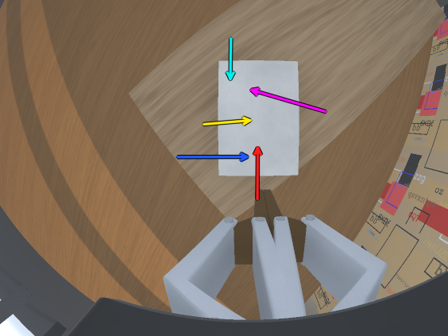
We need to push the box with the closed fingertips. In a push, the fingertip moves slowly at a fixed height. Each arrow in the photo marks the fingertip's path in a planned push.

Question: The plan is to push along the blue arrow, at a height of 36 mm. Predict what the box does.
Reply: It slides, and turns counterclockwise by about 20° (seen from above).
